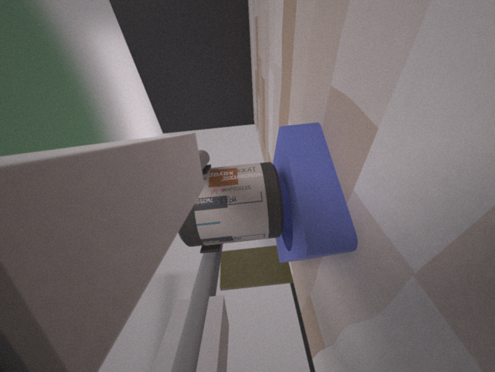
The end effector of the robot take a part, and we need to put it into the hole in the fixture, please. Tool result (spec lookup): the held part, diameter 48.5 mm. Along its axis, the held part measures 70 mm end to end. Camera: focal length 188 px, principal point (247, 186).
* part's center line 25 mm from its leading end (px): (238, 202)
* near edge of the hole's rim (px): (291, 213)
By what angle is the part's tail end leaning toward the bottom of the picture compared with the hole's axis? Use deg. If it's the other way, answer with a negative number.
0
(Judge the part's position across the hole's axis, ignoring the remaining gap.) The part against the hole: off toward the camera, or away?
toward the camera
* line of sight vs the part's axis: 81°
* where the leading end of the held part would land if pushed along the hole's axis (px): (285, 197)
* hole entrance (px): (283, 212)
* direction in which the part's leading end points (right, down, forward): [0.99, -0.10, 0.01]
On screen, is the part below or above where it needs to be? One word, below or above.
above
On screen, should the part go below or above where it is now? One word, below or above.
below
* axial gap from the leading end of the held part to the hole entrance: 6.4 mm
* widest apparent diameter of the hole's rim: 76 px
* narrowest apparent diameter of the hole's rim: 14 px
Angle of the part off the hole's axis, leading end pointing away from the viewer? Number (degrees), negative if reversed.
0
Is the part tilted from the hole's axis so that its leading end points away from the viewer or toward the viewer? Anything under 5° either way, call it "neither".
neither
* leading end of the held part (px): (276, 198)
